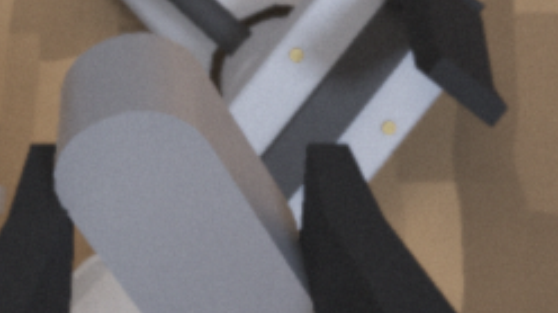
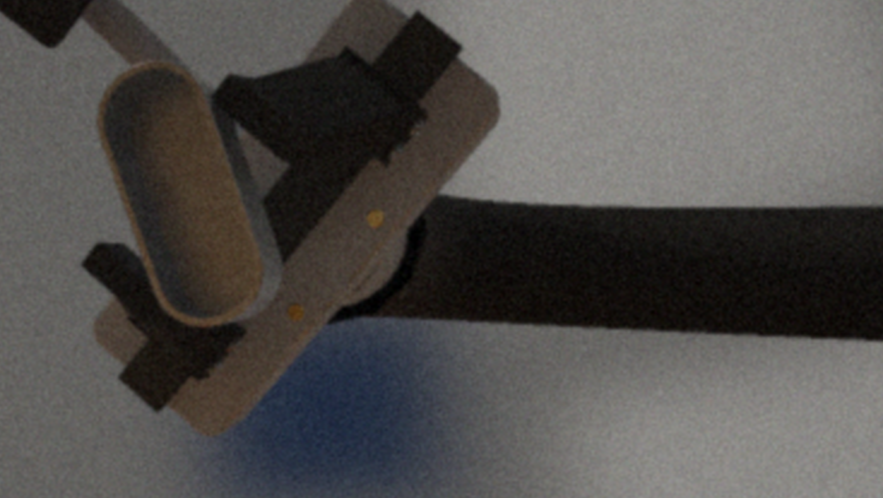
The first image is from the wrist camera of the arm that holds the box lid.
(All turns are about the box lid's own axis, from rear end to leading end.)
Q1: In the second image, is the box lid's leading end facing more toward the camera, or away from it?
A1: Toward
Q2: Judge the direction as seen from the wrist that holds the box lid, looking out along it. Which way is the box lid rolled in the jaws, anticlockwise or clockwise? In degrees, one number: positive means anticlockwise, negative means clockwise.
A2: 29
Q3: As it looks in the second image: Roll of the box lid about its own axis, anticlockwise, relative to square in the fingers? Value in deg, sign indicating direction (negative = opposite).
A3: -29
